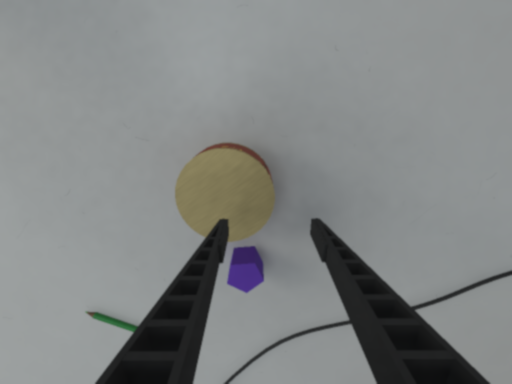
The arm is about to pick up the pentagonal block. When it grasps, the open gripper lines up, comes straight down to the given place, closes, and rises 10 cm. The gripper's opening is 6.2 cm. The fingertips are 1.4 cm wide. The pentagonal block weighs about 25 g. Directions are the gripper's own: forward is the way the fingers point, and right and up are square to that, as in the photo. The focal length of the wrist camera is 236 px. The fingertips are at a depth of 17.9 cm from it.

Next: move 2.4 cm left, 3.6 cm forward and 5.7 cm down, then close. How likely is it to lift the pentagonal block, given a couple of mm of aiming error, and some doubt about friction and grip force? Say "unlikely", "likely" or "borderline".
likely

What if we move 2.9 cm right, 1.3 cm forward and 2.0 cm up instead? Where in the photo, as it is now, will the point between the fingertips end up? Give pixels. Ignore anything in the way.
(306, 195)

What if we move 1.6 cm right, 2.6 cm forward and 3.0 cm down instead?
(284, 242)

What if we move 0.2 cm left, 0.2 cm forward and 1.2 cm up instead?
(267, 211)

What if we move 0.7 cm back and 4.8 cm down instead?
(269, 284)
